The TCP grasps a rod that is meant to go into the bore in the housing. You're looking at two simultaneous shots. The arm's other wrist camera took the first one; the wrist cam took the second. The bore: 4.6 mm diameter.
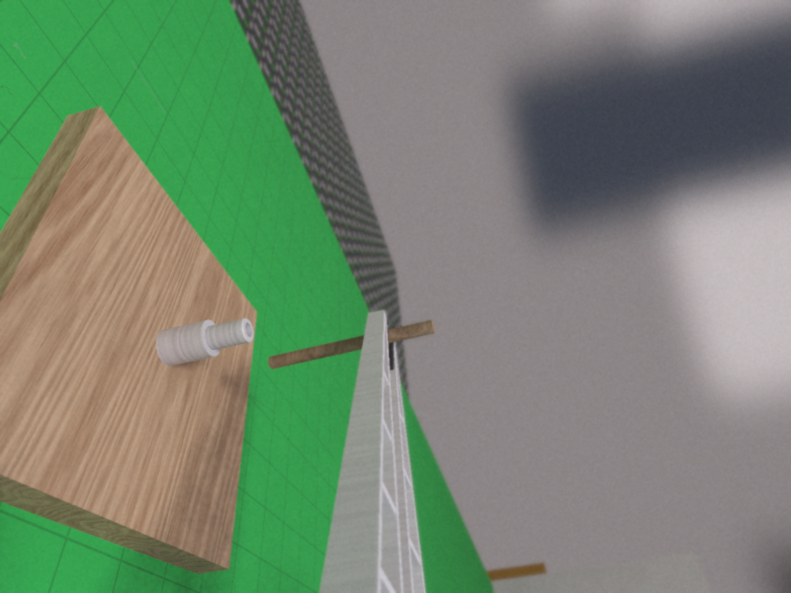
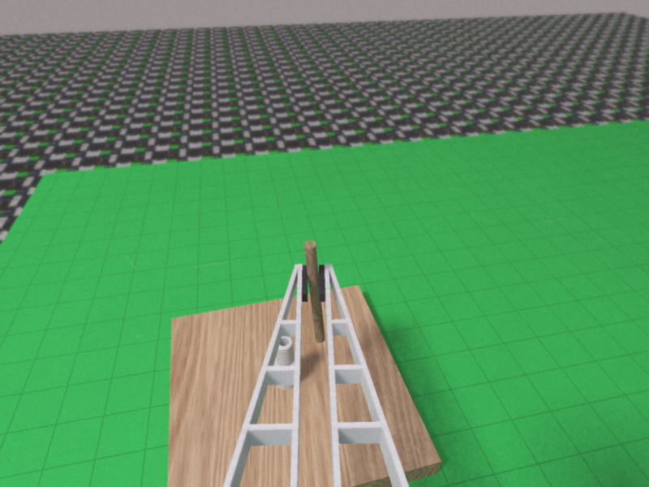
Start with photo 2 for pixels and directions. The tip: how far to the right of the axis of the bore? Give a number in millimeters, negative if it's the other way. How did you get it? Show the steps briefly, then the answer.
Tip at (320, 338), bore at (283, 341)
Gap along the axis ≈ 0.6 mm
Pushed straight in, it lands at (320, 339)
Its miss has a component of 36.4 px to the right
Scale that way ≈ 2.26 px/mm
Offset = 36.4 / 2.26 = 16.1 mm
=> 16.1
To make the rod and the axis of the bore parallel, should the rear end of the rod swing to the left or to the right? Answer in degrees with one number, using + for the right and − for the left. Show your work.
Tip at (320, 338)
50 mm back along its center line: (311, 256)
If it were straight, that would be at (320, 250)
The difference has a component of 9.7 px to the left
At about 2.71 px/mm, that's 9.7 / 2.71 = 3.6 mm
Its rear end leans asin(3.6 / 50) = 4° that way, so its tip points to the right
=> 4
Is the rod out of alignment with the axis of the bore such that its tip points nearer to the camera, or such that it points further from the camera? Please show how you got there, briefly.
If it were straight, the rod would be seen about 40° from end-on
It's seen about 36° from end-on
Its rear end leans 40 - 36 = 4° nearer to the camera, so its tip points further from the camera
=> Further
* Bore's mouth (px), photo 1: (248, 329)
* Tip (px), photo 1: (271, 362)
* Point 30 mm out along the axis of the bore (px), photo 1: (340, 309)
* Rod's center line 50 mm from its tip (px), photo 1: (415, 330)
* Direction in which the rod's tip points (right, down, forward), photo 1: [-0.95, 0.23, 0.22]
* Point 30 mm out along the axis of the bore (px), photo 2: (280, 293)
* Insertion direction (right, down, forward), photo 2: [-0.01, 0.79, 0.61]
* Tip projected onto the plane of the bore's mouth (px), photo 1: (269, 363)
